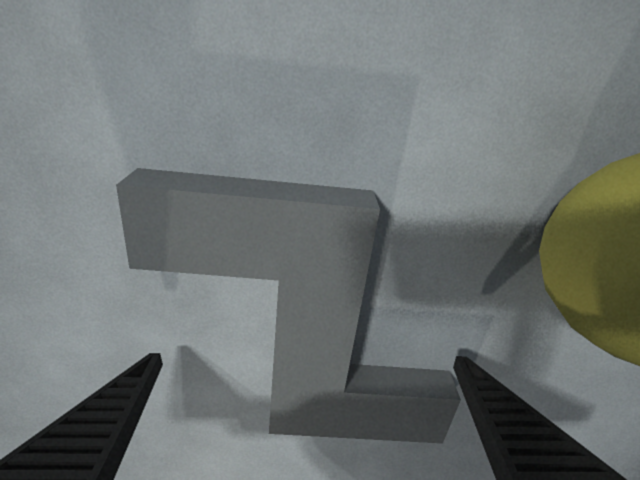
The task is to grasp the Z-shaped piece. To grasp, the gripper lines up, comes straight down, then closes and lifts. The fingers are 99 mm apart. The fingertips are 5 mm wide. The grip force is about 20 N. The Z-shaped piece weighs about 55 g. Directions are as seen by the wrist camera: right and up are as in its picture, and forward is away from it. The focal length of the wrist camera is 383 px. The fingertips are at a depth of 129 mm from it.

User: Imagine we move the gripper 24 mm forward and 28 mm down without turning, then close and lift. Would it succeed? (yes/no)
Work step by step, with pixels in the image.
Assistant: Open fingertips: [186, 410] and [433, 412]
Their height above the table: 4 mm
Way in: a finger hits the Z-shaped piece at [447, 429].
Answer: no
